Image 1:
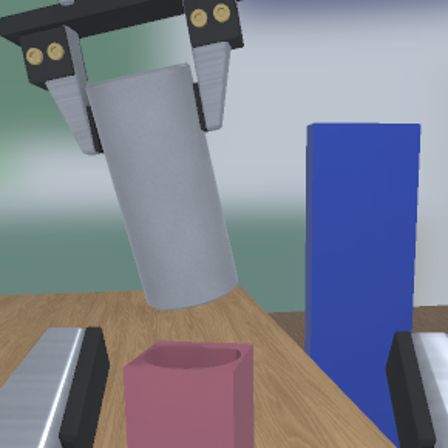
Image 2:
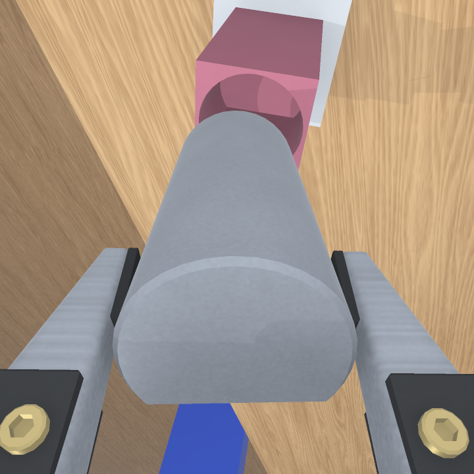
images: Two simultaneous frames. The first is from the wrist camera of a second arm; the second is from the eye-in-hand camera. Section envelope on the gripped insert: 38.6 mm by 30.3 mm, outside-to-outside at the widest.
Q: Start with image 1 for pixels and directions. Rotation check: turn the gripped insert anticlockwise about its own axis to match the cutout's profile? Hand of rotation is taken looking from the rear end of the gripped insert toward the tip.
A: No
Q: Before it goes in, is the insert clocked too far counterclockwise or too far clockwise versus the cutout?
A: counterclockwise
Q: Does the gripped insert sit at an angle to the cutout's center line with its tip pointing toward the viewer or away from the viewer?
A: Away
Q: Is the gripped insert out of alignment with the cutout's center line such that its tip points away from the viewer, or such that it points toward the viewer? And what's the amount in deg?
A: Away, 10 degrees
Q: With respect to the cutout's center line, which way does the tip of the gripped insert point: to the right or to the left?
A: Right
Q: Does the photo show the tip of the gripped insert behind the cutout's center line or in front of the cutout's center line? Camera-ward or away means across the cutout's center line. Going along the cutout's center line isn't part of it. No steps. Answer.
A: Behind
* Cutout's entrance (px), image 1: (192, 354)
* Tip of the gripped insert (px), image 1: (193, 291)
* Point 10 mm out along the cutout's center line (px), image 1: (191, 331)
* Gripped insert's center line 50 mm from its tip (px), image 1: (162, 171)
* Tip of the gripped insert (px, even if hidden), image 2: (235, 167)
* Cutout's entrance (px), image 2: (249, 127)
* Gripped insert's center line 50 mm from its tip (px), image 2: (235, 243)
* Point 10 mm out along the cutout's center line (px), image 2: (245, 139)
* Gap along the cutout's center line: 27 mm
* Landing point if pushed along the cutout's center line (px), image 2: (248, 131)
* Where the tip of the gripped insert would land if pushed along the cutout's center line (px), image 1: (194, 353)
